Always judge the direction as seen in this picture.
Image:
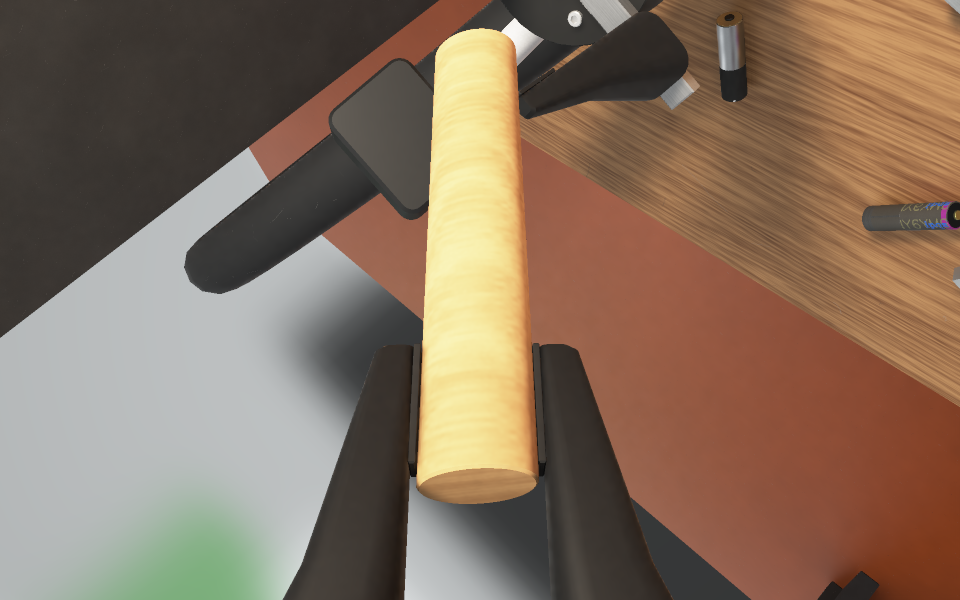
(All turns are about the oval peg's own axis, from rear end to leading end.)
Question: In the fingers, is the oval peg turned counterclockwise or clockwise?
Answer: counterclockwise
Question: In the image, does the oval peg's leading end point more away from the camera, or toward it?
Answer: away
